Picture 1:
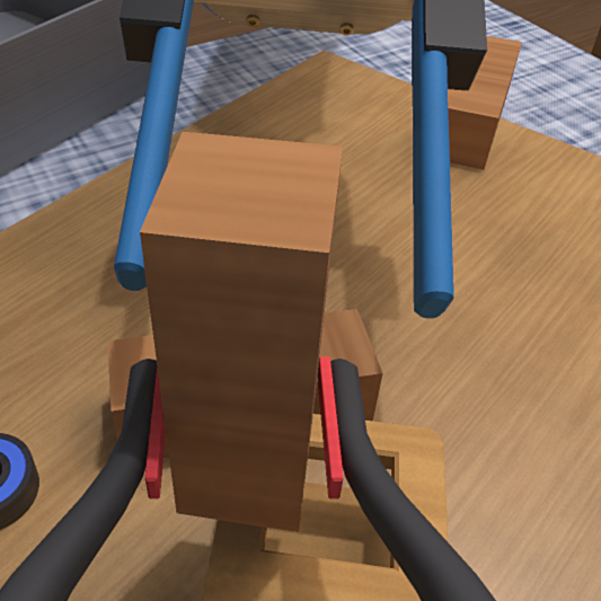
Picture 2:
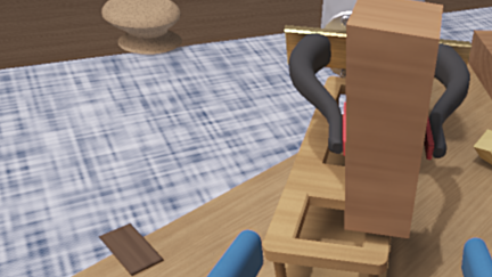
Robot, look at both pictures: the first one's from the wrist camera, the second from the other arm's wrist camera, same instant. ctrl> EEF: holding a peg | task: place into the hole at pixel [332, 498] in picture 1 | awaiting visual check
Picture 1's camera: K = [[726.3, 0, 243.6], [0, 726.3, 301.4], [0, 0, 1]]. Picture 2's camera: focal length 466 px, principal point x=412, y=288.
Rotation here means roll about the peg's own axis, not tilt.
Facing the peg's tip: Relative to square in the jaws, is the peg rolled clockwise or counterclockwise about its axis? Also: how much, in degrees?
counterclockwise, 10°

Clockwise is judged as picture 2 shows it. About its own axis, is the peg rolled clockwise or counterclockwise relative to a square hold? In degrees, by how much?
clockwise, 10°

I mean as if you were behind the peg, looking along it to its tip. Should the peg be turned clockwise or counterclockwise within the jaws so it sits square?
counterclockwise

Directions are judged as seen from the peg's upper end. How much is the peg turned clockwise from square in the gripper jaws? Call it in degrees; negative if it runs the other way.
+10
